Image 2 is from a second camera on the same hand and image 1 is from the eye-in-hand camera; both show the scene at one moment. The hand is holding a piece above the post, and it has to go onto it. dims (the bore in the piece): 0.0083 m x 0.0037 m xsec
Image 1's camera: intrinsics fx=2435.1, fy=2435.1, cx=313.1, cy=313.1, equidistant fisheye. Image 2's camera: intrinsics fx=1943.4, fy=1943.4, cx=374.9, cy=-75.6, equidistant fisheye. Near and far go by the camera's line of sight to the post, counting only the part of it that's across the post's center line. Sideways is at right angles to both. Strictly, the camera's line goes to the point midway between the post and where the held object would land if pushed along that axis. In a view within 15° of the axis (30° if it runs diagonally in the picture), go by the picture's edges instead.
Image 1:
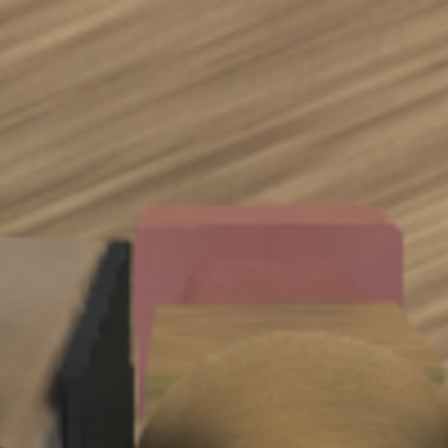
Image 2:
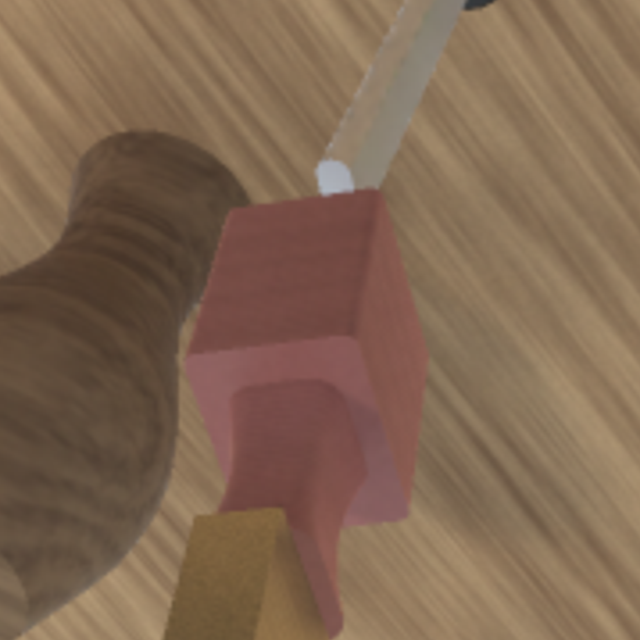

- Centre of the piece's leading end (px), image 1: x=261, y=291
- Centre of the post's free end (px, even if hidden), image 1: x=258, y=263
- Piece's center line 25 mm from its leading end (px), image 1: x=271, y=332
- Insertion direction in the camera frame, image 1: [-0.07, 0.04, 1.00]
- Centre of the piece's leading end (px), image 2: x=330, y=286
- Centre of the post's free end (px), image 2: x=338, y=198
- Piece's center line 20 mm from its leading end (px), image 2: x=297, y=446
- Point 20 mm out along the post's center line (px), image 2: x=270, y=336
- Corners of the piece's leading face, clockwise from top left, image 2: x=225, y=207, x=381, y=184, x=431, y=361, x=282, y=380
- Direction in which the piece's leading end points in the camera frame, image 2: [0.10, -0.41, 0.91]
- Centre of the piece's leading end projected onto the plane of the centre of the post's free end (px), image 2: x=370, y=199
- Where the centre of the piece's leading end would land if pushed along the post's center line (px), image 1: x=254, y=299

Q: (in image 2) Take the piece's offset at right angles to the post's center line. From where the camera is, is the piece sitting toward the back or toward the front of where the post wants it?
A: front

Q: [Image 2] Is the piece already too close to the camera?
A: Yes

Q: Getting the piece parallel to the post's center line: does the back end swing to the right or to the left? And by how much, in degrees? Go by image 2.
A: Left, 7.8 deg

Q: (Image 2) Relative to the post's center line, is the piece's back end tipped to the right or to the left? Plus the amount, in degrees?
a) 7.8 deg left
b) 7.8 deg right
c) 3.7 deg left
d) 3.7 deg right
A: b

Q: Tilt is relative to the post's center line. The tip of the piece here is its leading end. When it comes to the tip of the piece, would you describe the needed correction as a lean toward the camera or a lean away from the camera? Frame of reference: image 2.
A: Toward

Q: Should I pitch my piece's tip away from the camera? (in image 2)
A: No.

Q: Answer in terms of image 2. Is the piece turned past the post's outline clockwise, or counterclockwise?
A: counterclockwise

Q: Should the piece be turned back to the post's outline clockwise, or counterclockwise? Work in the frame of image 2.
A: clockwise
